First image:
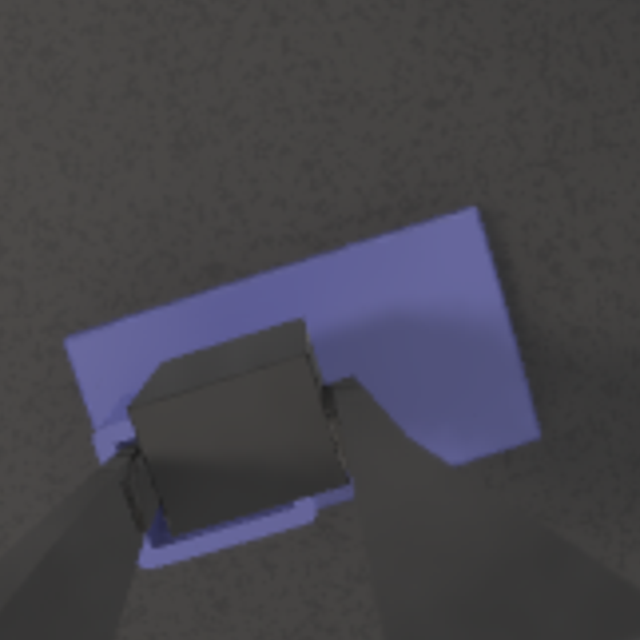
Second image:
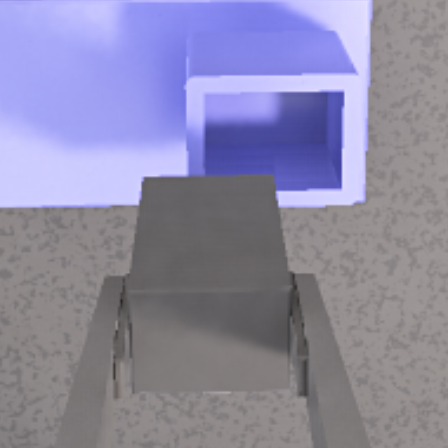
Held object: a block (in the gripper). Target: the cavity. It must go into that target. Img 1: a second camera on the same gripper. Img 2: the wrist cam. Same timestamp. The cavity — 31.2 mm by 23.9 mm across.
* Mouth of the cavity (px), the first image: (204, 476)
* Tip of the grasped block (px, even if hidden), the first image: (249, 391)
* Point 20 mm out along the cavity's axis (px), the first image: (196, 506)
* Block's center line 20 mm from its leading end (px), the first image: (245, 412)
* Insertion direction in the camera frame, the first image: [0.04, -0.16, 0.99]
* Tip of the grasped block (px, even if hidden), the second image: (208, 218)
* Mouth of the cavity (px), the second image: (273, 142)
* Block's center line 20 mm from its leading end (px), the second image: (209, 266)
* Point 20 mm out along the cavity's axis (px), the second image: (280, 180)
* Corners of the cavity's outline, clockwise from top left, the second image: (203, 93), (344, 91), (341, 189), (204, 192)
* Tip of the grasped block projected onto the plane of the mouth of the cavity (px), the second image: (208, 205)
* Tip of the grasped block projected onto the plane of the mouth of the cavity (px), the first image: (250, 384)

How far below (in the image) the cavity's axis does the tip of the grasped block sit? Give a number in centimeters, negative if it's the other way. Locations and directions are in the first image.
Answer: -1.91

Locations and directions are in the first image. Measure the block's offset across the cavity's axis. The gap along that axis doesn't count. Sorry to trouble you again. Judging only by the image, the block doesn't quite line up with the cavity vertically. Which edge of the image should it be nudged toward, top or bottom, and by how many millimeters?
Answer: Bottom, 19.1 mm
